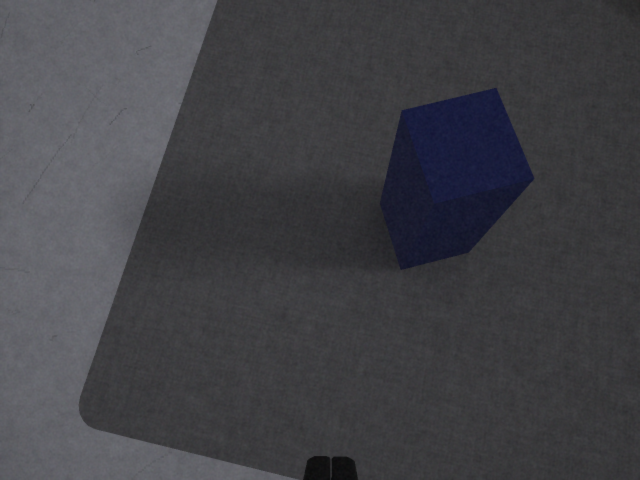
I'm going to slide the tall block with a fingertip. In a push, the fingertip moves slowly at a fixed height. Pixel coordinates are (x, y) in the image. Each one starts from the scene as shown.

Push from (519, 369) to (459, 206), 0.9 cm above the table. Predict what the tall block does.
It slides, and turns counterclockwise by about 40° (seen from above).

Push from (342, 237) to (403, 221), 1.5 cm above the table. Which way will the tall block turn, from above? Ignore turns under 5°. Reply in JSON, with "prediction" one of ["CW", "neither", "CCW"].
{"prediction": "neither"}
